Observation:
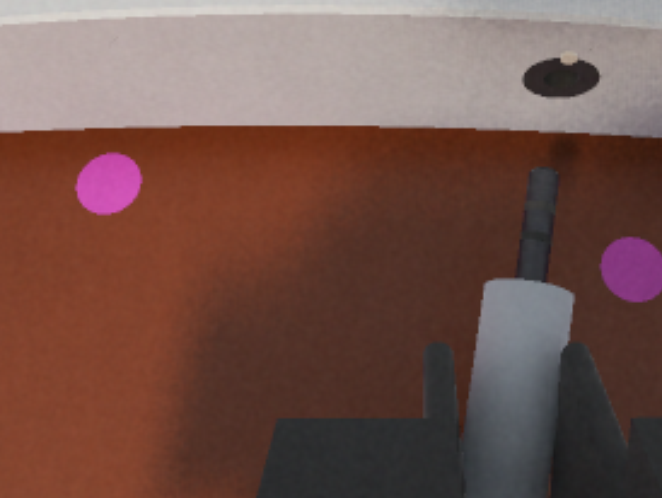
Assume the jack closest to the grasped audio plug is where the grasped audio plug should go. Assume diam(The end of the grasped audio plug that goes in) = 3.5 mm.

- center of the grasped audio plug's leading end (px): (544, 170)
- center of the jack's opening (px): (561, 78)
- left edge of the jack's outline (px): (543, 79)
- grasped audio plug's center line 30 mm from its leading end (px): (509, 436)
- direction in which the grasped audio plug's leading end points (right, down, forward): [0.15, -0.98, 0.12]
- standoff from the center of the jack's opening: 11 mm
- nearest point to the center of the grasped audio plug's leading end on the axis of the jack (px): (567, 165)
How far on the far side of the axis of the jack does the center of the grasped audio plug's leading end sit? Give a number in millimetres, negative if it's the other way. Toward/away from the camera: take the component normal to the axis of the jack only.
+1
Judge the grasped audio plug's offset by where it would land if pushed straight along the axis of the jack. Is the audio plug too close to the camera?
No.
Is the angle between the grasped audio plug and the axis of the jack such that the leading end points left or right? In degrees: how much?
right, 10°
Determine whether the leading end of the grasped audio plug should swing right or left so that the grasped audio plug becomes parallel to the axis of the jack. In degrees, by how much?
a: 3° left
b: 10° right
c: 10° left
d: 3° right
c
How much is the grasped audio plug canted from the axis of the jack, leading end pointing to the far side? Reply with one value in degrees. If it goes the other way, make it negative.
-6
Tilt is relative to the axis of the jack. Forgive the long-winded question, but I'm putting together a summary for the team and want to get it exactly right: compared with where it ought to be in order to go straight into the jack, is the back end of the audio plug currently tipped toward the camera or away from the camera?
Away
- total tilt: 11°
